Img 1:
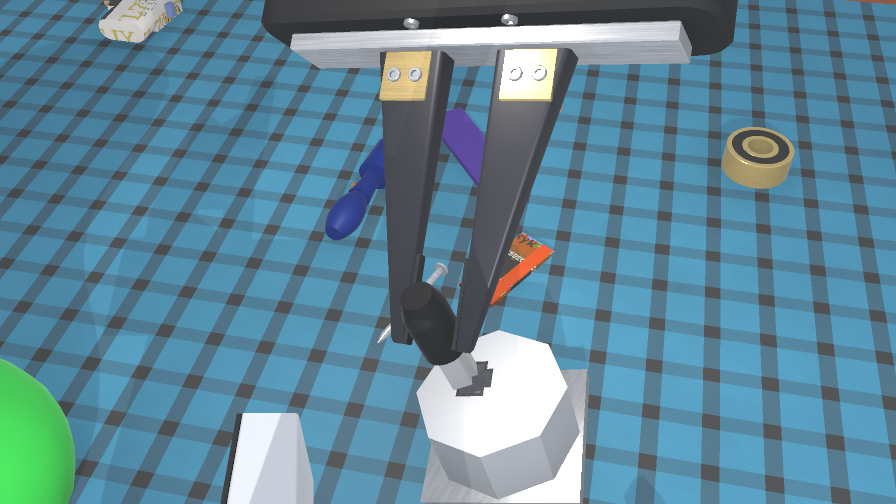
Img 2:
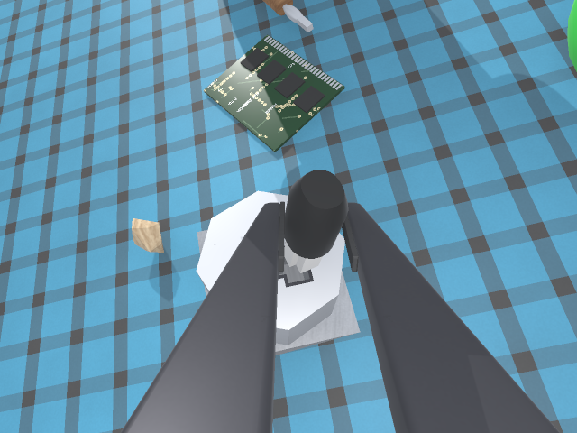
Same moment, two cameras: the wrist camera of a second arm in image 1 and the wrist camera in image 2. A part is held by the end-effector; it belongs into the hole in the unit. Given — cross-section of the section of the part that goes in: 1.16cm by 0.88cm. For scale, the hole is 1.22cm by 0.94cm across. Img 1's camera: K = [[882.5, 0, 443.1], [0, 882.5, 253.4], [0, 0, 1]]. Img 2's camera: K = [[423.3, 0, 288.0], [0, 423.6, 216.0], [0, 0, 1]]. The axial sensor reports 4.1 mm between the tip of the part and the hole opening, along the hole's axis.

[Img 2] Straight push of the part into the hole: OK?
No. Tilt the part's back end 5.7° left and 2.3° to the near side, pivoting on its tip. Roll it 13.1° clockwise, as seen from its back end. Shift the part 2 mm left and 2 mm to the near side. Then slide it straight in.
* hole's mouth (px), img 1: (472, 378)
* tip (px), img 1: (461, 374)
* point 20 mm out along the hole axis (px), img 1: (457, 340)
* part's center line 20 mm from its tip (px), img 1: (439, 336)
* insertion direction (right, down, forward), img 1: [0.26, 0.71, 0.66]
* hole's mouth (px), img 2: (295, 264)
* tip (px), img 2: (301, 254)
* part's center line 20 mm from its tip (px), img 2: (310, 226)
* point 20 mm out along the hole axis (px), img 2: (296, 239)
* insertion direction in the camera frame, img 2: [0.00, 0.46, 0.89]
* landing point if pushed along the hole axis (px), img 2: (300, 259)
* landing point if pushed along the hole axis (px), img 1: (464, 381)
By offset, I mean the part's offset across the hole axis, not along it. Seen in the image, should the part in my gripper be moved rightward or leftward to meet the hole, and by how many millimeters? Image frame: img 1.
Rightward, 3 mm
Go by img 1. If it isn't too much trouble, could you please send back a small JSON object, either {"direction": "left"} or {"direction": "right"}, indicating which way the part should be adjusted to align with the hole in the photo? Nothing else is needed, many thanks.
{"direction": "right"}
